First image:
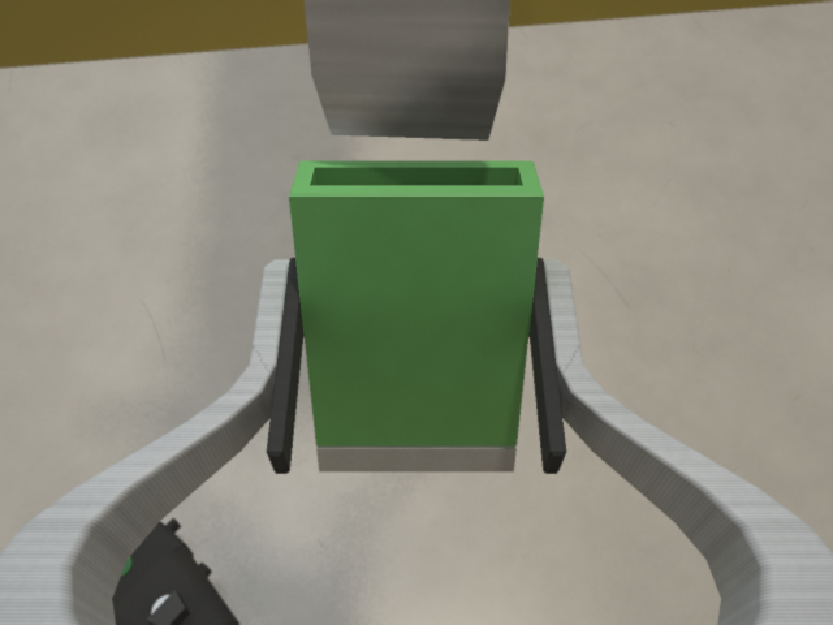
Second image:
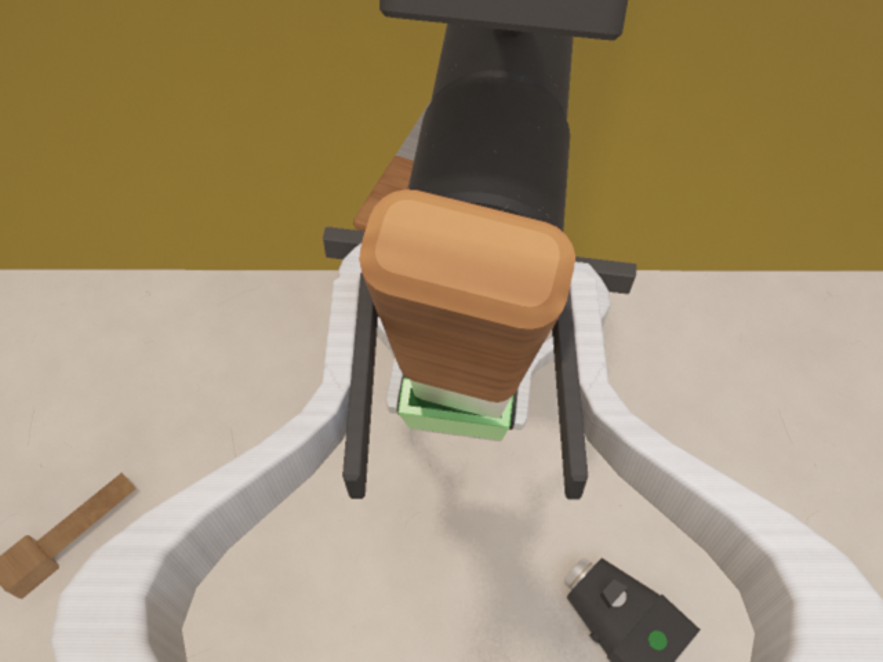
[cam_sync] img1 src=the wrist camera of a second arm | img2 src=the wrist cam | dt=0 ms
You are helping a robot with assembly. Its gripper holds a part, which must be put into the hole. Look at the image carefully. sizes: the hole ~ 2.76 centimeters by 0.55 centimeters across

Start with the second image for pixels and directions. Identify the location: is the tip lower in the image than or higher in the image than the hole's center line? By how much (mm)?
1.8 mm lower
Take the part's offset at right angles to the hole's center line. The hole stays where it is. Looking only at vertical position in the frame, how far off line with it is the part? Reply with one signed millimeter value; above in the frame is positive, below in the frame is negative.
-1.8 mm
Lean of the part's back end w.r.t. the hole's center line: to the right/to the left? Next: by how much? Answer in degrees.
1° right
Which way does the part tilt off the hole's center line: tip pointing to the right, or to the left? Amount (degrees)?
1° left
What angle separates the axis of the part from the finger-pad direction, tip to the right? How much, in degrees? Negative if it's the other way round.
-1
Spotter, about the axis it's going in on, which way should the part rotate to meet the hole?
Counterclockwise
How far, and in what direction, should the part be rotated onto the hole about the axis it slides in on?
7 degrees counterclockwise
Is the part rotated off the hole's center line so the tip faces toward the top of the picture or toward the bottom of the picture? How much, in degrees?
0°
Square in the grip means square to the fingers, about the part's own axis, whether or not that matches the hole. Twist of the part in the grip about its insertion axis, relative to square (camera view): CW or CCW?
CW
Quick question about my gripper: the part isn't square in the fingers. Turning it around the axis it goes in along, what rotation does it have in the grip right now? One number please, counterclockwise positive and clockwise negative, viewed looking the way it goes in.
-15°
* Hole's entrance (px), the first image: x=416, y=176
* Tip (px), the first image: x=409, y=136
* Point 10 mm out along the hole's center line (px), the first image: x=416, y=102
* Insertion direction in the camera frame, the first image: [0.00, 0.81, 0.58]
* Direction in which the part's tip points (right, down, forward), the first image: [0.02, 0.81, 0.58]
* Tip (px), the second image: x=457, y=407
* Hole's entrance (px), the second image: x=455, y=402
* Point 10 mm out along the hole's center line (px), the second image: x=455, y=398
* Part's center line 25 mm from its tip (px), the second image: x=458, y=395
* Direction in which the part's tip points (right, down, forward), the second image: [0.01, 0.21, 0.98]
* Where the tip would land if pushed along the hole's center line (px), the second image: x=458, y=409
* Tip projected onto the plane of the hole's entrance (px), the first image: x=409, y=170
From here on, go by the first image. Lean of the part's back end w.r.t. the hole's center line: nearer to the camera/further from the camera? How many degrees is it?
0°
